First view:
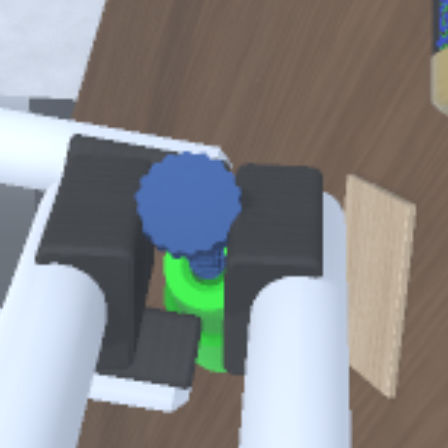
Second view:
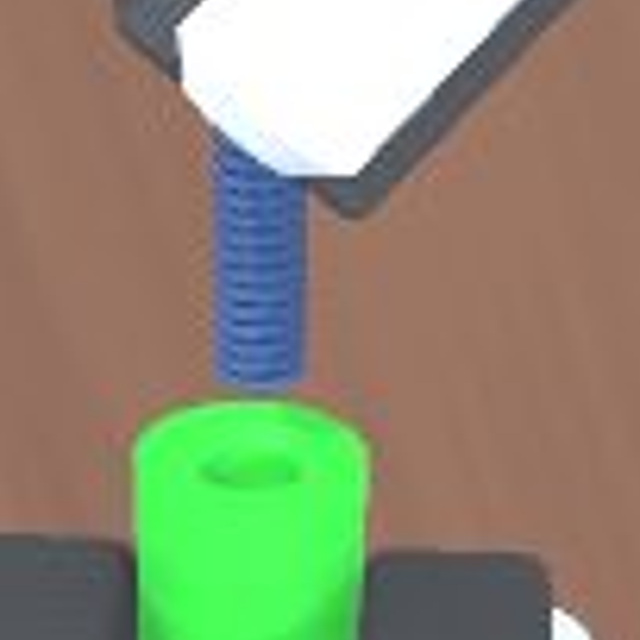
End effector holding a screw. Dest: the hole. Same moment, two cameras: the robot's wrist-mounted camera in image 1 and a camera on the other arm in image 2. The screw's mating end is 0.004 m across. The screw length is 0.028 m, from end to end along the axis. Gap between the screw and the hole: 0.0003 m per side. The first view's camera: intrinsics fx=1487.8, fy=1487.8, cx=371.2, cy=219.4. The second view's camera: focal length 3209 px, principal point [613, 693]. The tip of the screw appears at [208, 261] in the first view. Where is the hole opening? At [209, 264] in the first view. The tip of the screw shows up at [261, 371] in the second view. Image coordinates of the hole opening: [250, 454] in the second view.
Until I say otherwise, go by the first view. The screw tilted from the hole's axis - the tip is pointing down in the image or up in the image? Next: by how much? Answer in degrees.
0°
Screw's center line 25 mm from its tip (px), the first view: [191, 210]
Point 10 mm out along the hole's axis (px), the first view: [204, 246]
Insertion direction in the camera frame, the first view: [-0.06, 0.22, 0.97]
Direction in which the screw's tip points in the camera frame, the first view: [-0.04, 0.22, 0.98]
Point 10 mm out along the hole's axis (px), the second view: [250, 246]
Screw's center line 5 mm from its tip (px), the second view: [261, 267]
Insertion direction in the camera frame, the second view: [-0.06, 0.84, 0.54]
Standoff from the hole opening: 4.0 mm
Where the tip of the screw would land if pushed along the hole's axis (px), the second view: [261, 453]
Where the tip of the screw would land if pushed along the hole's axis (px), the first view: [209, 268]
